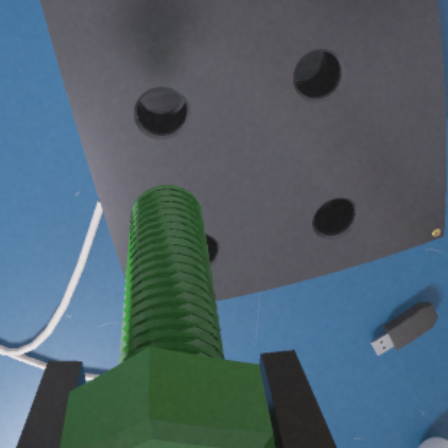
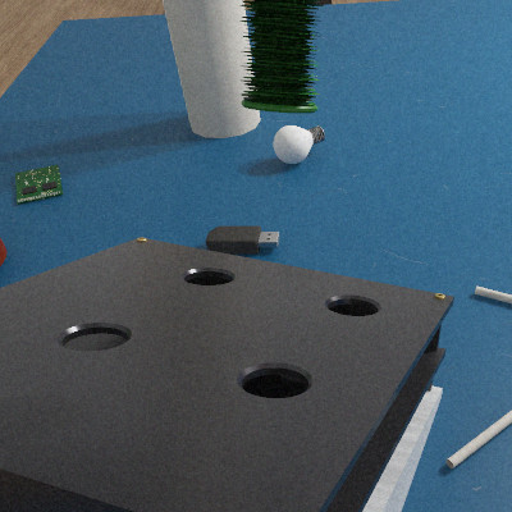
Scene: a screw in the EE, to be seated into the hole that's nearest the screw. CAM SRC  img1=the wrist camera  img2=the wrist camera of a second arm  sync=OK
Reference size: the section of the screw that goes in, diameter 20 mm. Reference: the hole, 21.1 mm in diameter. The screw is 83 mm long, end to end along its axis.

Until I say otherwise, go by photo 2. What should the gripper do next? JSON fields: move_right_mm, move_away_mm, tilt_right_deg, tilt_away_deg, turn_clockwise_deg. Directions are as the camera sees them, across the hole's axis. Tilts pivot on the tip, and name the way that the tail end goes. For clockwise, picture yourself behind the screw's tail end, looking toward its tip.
{"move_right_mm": -0.1, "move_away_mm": 0.1, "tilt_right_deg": 0, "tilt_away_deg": 0, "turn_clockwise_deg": 0}
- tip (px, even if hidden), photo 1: [166, 213]
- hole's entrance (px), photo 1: [162, 113]
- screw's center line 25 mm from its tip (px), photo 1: [168, 268]
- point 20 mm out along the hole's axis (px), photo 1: [163, 132]
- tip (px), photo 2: [279, 109]
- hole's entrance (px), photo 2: [275, 379]
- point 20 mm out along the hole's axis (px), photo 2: [276, 320]
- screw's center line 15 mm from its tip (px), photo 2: [280, 41]
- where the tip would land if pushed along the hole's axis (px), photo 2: [275, 379]
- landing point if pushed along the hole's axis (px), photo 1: [161, 113]
